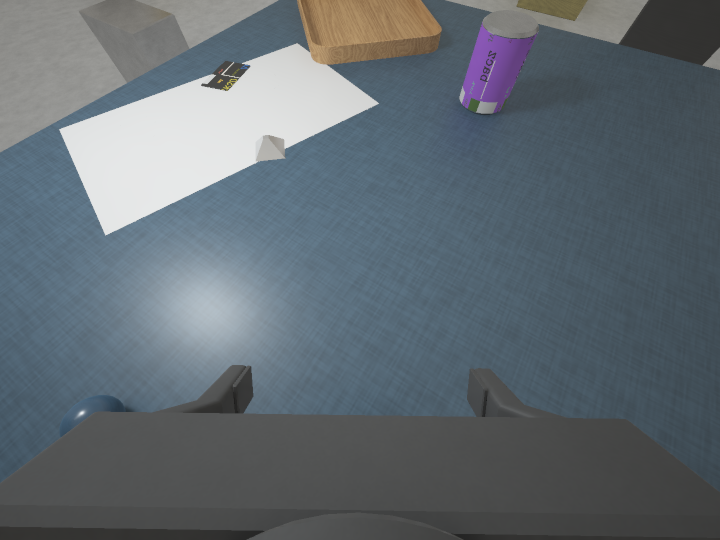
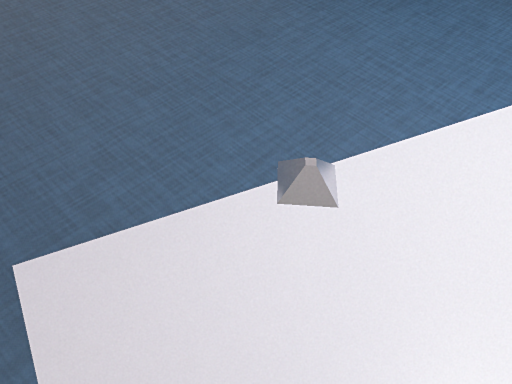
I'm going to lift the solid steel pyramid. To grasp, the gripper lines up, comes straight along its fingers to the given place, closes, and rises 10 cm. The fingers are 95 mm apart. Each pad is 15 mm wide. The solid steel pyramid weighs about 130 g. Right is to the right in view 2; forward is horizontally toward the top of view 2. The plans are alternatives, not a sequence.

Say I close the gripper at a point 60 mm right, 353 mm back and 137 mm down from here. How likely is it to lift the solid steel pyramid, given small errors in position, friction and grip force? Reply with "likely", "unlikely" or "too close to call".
unlikely

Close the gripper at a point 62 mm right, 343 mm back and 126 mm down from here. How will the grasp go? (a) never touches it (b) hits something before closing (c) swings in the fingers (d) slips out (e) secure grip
a
